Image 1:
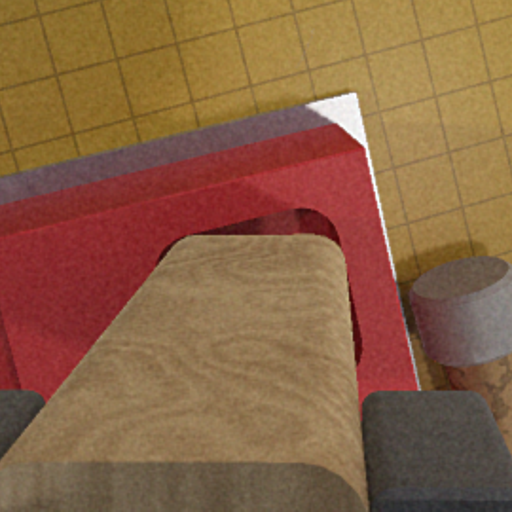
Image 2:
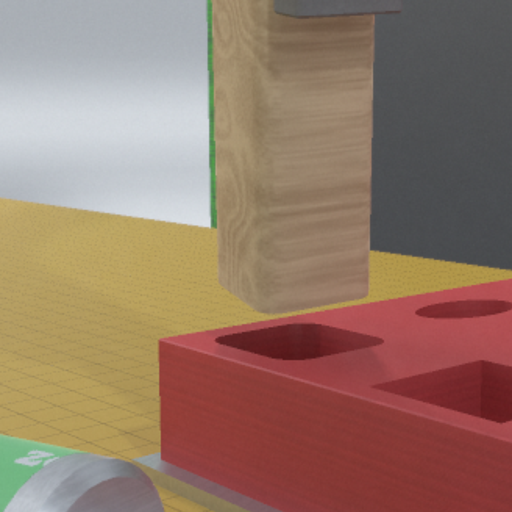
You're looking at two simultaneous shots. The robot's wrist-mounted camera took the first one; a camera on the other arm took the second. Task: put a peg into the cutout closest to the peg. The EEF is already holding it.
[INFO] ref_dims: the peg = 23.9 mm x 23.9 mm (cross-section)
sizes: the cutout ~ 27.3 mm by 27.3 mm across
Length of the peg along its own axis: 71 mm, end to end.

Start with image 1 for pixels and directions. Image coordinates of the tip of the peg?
[256, 324]
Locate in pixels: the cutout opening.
[259, 312]
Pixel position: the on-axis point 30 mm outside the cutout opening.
[282, 401]
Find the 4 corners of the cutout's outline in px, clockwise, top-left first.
[144, 246], [330, 198], [370, 375], [189, 425]
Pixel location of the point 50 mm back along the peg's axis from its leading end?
[211, 497]
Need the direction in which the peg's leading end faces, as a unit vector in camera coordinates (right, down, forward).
[0.02, 0.00, 1.00]
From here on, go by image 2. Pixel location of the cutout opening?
[299, 340]
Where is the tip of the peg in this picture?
[292, 287]
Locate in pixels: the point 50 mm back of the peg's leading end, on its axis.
[292, 26]
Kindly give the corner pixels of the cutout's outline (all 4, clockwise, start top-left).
[202, 339], [306, 320], [396, 341], [290, 363]
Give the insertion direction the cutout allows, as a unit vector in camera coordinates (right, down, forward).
[0.00, 0.99, 0.15]
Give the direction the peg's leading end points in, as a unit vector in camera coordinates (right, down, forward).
[-0.01, 0.95, 0.31]
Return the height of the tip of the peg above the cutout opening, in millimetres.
11.1 mm
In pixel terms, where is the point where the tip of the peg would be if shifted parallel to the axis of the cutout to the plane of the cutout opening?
[292, 342]
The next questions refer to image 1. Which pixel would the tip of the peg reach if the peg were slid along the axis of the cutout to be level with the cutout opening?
[249, 297]
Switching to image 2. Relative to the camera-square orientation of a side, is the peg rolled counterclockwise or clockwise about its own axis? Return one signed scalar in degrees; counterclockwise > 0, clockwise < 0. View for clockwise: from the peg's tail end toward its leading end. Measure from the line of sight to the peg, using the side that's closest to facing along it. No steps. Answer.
27
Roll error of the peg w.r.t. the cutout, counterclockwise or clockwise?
Clockwise
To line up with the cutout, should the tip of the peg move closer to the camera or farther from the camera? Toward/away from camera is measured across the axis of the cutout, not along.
Farther
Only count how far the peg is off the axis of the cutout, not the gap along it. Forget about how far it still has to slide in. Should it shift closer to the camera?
No
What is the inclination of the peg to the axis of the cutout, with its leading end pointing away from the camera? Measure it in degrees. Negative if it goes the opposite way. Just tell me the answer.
10
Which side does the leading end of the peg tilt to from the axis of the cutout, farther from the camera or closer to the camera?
Farther
